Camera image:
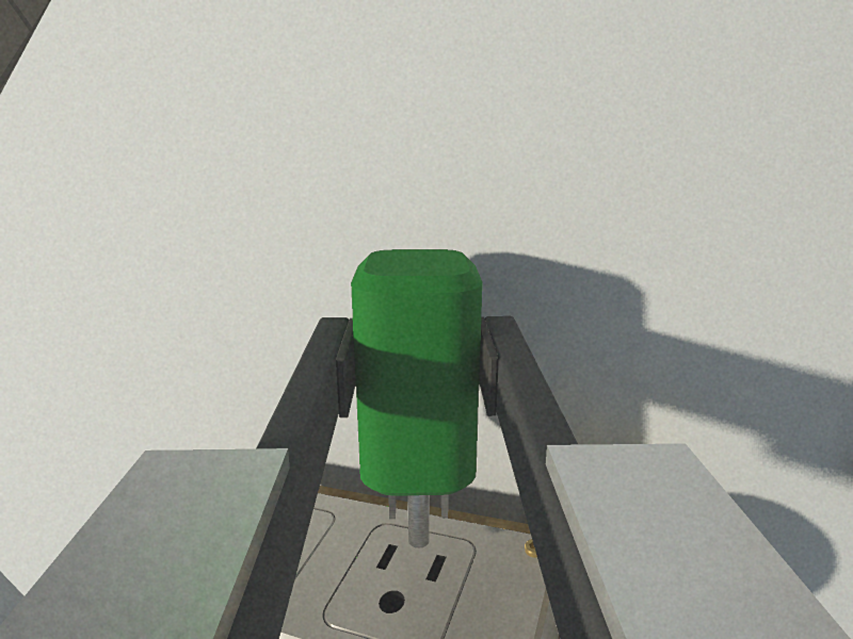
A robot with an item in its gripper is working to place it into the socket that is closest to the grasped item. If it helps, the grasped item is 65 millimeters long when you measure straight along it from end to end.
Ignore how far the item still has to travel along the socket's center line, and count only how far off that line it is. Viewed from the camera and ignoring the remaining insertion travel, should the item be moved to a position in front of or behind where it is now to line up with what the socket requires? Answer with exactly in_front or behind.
in_front

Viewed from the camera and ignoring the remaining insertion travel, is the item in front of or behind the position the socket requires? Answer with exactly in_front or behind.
behind

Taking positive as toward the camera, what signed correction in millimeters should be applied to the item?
+8.9 mm

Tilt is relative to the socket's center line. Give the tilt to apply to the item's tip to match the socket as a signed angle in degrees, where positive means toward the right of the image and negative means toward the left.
+8°

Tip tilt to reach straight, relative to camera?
4° away from the camera.

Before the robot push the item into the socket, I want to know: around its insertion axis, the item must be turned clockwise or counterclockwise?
Clockwise

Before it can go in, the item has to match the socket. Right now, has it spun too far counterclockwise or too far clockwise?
counterclockwise

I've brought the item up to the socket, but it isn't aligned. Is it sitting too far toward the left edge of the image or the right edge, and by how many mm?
The right edge, 6.1 mm
